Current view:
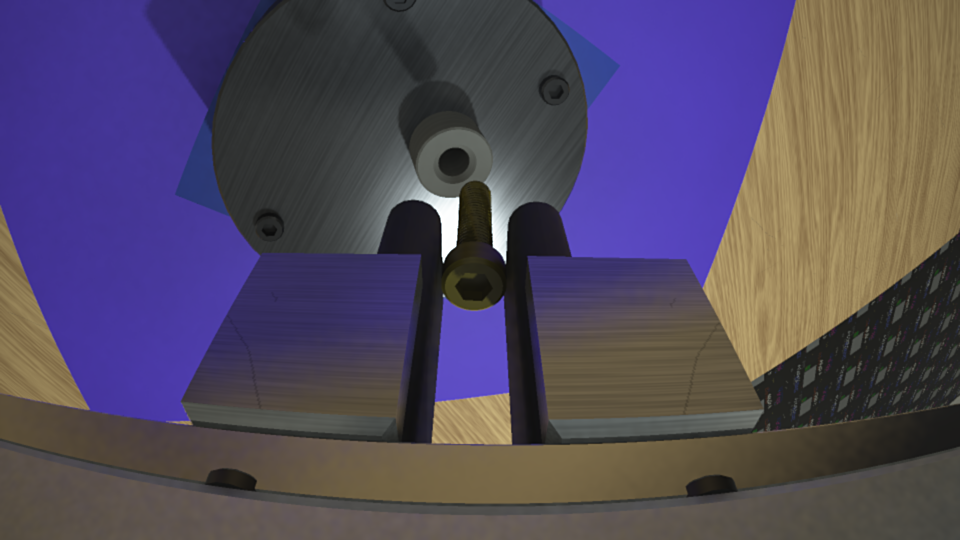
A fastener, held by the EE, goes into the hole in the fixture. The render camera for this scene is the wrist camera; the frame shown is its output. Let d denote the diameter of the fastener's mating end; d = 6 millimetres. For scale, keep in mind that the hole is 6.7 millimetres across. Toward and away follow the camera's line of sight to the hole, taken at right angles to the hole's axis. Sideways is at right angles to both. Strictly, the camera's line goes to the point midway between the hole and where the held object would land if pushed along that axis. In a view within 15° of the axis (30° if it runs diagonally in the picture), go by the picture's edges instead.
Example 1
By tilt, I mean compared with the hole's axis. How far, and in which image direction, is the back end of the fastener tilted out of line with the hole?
12° to the left

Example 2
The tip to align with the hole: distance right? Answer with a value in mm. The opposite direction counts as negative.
-0.9

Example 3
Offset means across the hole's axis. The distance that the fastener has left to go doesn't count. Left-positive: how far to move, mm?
0.9 mm

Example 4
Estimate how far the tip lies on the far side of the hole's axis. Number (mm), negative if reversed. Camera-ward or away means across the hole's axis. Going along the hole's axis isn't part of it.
0.4

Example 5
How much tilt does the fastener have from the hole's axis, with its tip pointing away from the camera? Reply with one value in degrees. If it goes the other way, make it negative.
9
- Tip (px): [475, 194]
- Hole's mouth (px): [455, 164]
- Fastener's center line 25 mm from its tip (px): [474, 268]
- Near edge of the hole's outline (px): [448, 151]
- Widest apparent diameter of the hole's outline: 32 px
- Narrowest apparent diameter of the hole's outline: 28 px
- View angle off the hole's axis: 28 degrees
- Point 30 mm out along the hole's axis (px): [493, 243]
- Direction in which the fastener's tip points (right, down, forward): [0.00, -0.55, 0.83]
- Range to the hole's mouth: 11.4 cm
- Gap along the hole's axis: 13.3 mm
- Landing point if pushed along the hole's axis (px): [459, 163]
